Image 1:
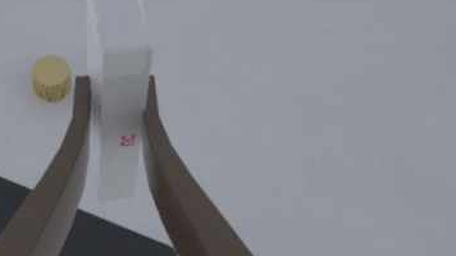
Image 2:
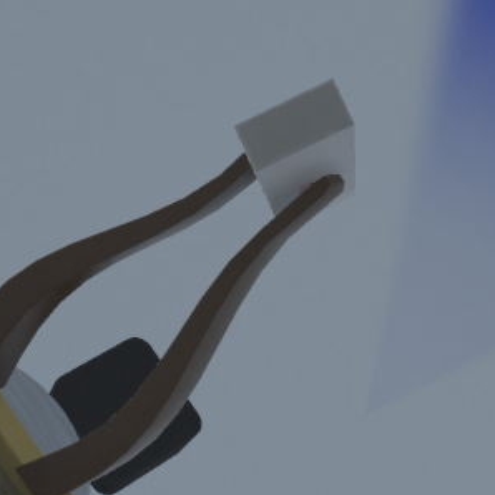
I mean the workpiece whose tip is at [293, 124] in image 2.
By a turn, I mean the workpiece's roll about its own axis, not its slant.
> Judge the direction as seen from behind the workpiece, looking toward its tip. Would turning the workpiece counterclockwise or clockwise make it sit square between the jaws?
clockwise

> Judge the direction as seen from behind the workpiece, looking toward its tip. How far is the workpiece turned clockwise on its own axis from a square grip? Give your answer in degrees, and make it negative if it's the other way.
-9
